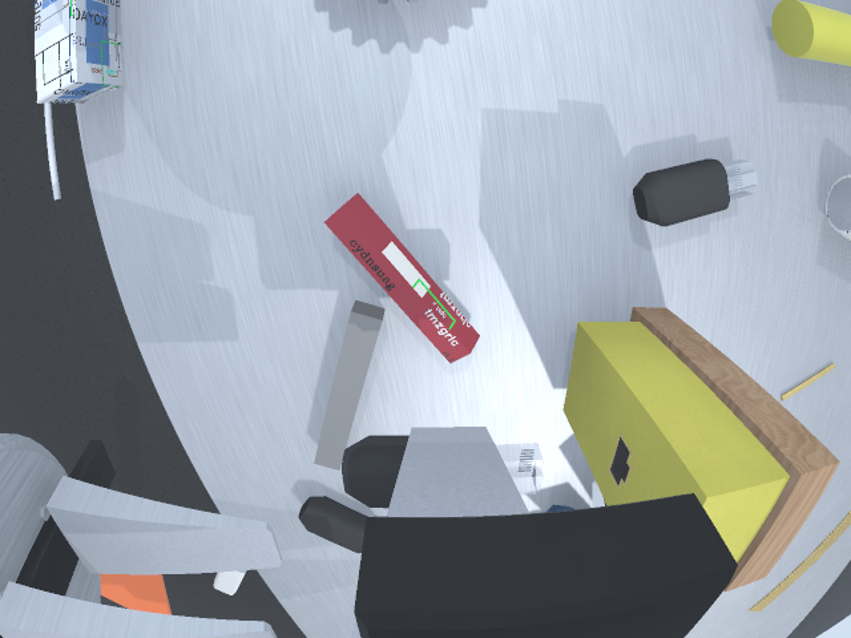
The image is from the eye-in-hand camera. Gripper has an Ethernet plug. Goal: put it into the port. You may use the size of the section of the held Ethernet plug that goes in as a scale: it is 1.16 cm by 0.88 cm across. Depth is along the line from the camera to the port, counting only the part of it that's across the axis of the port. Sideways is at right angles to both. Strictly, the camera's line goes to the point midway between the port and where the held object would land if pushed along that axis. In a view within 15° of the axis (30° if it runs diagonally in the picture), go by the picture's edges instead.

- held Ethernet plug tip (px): (537, 468)
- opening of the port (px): (619, 461)
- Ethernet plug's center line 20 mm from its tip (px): (457, 472)
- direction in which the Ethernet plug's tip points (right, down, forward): [1.00, 0.00, 0.01]
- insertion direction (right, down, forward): [1.00, 0.00, 0.01]
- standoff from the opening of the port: 22.7 mm
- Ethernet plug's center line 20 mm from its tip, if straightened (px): (457, 472)
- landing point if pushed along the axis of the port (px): (619, 461)
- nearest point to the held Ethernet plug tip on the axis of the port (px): (537, 468)
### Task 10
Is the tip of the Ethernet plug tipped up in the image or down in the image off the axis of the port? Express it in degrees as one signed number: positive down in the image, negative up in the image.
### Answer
0.0
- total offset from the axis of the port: 0.0 mm
